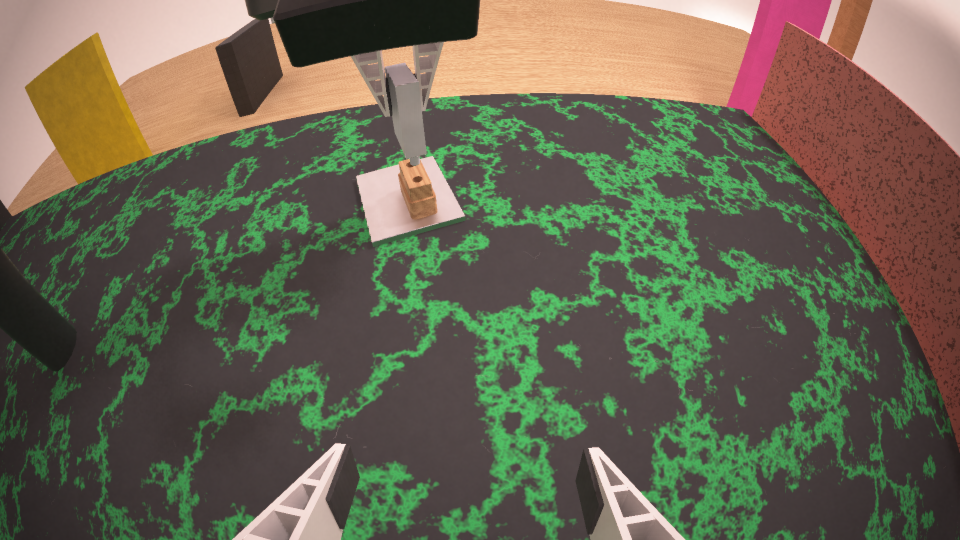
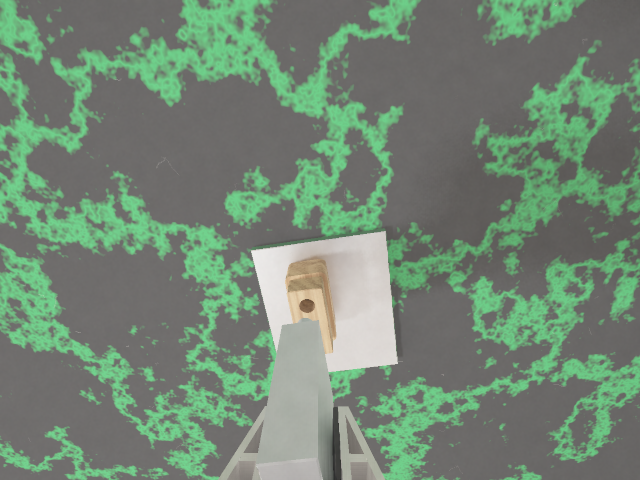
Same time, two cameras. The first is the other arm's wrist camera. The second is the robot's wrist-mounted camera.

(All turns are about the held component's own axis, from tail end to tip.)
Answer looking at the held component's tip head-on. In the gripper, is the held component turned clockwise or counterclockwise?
clockwise
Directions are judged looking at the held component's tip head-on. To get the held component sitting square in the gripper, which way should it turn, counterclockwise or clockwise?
counterclockwise
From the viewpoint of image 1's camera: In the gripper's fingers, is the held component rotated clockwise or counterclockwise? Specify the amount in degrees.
9° counterclockwise
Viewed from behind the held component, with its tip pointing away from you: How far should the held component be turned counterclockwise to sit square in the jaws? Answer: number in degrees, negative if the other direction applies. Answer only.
-9
